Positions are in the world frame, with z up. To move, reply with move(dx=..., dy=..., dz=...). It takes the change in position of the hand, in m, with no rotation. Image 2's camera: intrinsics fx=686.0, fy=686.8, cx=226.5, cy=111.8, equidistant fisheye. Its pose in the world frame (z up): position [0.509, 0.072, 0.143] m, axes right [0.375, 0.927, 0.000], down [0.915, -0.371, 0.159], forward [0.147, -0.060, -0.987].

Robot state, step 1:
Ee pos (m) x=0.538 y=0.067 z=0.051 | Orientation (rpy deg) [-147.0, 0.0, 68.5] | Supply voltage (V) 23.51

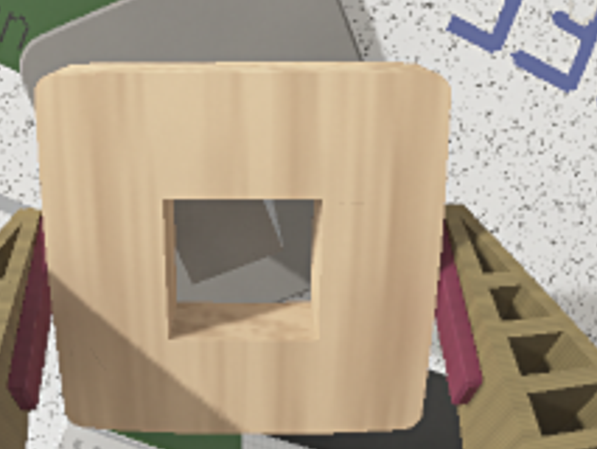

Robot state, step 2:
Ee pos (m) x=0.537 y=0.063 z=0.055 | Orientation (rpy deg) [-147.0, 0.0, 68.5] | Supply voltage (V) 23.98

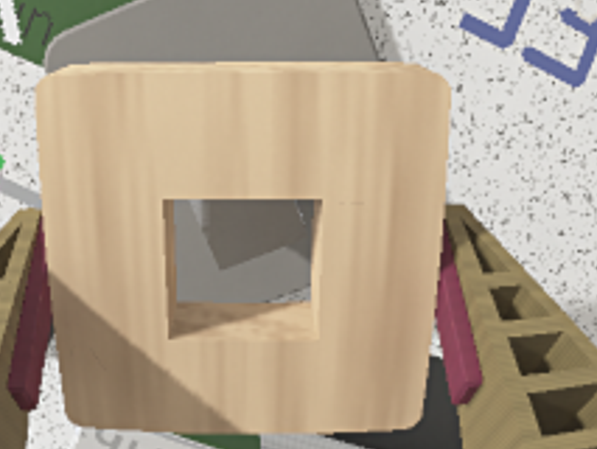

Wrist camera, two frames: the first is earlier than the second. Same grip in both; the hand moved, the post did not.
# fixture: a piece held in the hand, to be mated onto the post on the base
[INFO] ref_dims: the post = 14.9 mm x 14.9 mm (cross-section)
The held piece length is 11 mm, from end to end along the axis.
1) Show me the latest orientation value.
[-147.0, 0.0, 68.5]
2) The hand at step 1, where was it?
x=0.538 y=0.067 z=0.051
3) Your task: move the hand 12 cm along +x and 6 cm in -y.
move(dx=0.120, dy=-0.060, dz=0.000)
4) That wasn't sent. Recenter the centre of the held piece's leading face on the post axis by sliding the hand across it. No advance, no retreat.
move(dx=0.000, dy=0.001, dz=0.000)
